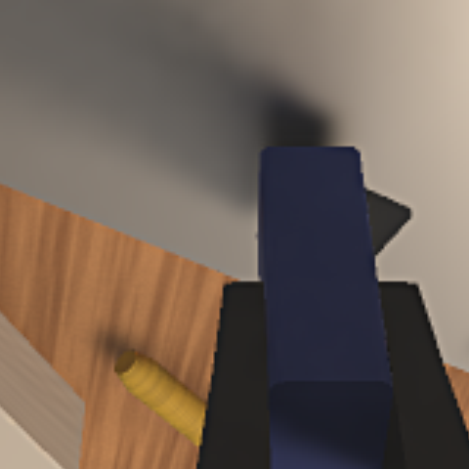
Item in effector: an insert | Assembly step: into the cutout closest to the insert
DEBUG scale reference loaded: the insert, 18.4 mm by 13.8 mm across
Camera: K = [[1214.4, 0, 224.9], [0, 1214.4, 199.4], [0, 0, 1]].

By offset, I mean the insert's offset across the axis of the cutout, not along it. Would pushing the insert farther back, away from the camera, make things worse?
No
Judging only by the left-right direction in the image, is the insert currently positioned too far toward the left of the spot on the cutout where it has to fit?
Yes
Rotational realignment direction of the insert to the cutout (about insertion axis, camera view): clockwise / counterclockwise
clockwise
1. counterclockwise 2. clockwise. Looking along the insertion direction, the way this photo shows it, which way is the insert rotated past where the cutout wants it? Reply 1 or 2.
1
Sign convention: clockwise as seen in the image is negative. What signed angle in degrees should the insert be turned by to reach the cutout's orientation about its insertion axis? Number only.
-30.0
